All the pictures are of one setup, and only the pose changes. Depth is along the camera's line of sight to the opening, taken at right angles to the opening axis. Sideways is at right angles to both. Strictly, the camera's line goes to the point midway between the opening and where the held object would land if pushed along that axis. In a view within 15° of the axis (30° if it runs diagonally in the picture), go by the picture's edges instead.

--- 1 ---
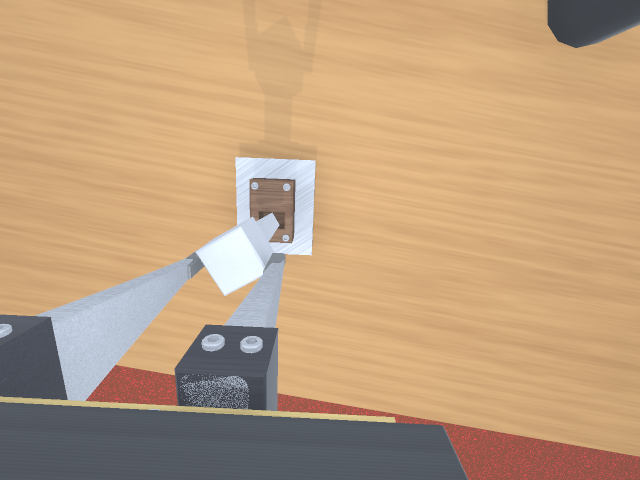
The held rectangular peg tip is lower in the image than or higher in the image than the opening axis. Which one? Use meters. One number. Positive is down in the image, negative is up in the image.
-0.0003
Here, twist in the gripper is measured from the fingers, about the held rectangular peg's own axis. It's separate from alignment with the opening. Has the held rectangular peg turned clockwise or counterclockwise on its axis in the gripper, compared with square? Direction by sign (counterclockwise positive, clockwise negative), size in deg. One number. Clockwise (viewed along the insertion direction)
31
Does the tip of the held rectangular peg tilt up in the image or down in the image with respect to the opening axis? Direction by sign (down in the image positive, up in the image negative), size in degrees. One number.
0
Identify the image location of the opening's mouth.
(271, 220)

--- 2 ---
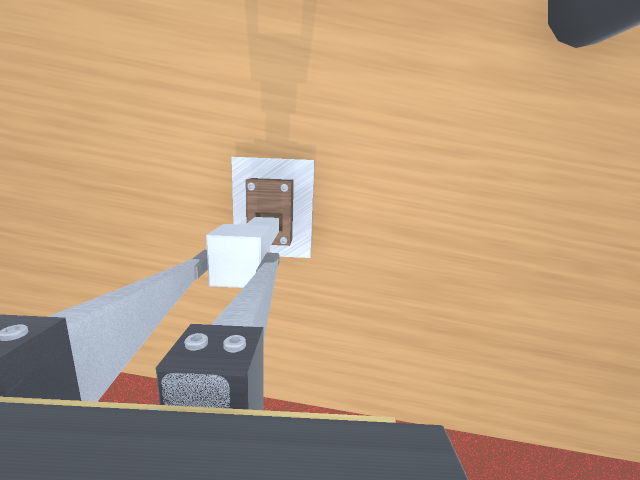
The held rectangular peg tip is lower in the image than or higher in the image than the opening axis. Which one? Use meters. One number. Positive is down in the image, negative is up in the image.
0.0000
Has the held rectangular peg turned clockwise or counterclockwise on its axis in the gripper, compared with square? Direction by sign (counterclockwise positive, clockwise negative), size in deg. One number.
0
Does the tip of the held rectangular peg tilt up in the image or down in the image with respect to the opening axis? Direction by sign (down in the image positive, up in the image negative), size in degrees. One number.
0
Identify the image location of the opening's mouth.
(268, 222)

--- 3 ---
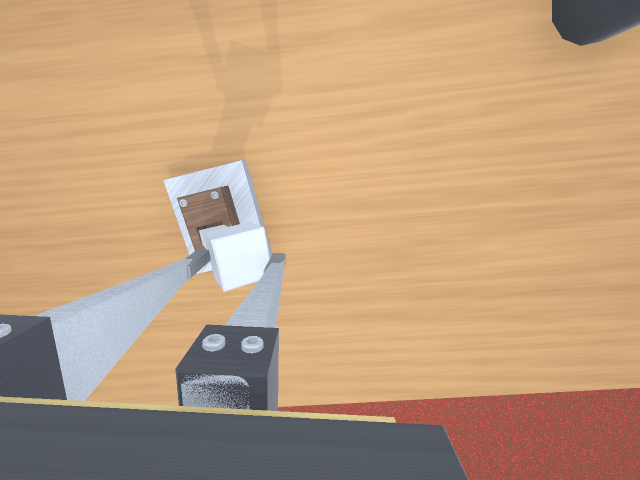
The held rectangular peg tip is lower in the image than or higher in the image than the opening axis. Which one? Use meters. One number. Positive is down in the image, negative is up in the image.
-0.0018
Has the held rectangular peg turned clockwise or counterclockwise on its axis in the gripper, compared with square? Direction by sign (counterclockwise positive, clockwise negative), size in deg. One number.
13
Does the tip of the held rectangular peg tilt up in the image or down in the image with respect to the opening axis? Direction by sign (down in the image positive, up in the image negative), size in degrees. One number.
4
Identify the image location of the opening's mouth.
(211, 233)

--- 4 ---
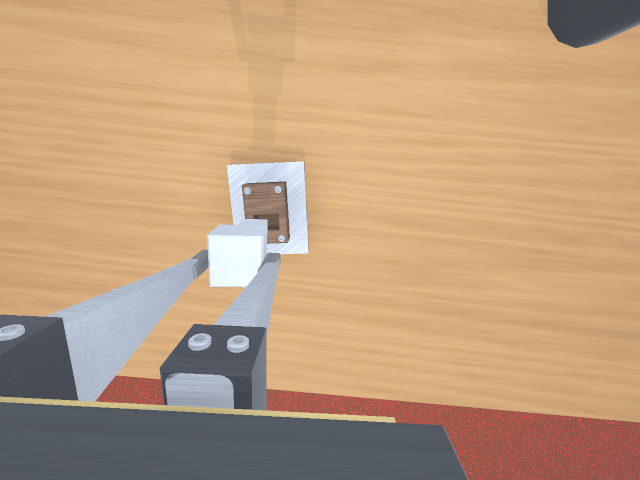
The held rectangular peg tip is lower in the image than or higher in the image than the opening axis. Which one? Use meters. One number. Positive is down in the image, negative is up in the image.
-0.0026
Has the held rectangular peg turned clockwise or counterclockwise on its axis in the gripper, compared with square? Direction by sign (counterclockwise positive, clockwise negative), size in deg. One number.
0
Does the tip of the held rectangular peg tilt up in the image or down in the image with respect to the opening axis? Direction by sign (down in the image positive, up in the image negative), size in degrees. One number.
1
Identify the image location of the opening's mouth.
(266, 222)

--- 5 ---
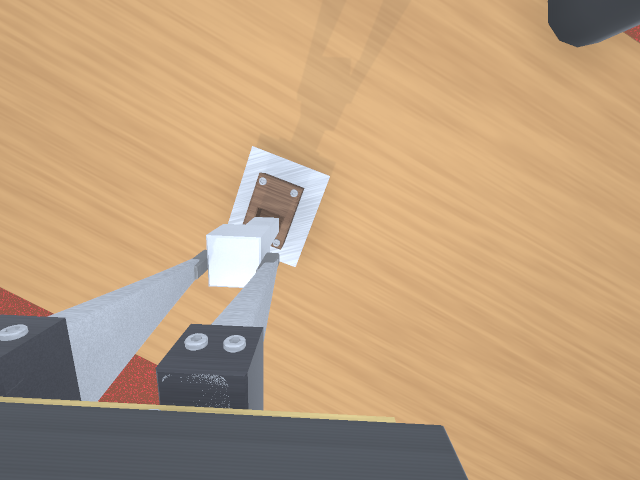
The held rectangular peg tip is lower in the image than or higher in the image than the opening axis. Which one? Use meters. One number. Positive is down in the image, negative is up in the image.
0.0019
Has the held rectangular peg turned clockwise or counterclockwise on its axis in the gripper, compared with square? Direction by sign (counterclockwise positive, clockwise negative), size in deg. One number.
0
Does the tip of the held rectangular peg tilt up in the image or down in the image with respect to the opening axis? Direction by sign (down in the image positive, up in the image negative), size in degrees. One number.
-2
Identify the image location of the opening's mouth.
(267, 220)

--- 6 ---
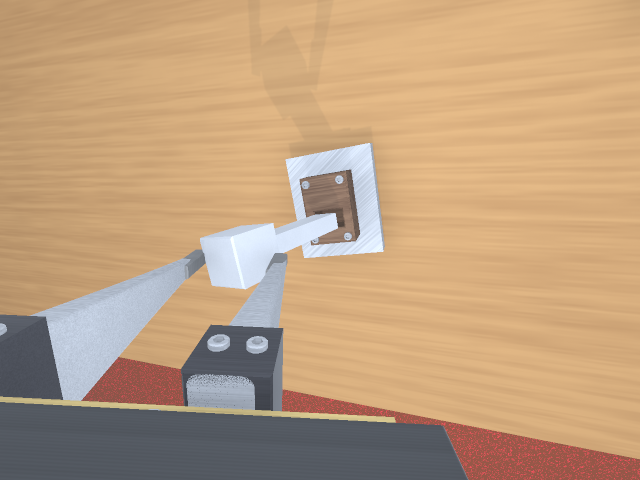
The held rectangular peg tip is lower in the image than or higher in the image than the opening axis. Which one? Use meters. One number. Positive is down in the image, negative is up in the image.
-0.0006
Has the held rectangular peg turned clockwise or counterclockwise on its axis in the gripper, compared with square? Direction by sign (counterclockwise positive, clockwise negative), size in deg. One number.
15
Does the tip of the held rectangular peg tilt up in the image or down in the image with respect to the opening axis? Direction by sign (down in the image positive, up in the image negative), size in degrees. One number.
-2
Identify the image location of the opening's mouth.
(329, 219)

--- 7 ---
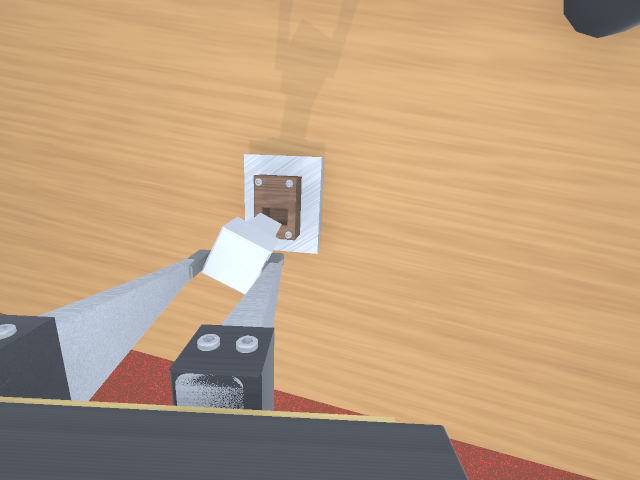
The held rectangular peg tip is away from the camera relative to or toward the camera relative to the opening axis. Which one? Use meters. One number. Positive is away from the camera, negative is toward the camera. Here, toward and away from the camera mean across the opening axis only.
0.0017
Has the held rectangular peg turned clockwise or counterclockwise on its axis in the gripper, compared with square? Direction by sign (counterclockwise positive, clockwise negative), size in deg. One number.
-27
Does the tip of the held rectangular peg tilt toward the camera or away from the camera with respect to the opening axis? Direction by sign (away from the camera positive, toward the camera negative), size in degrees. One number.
6
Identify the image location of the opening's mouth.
(274, 216)
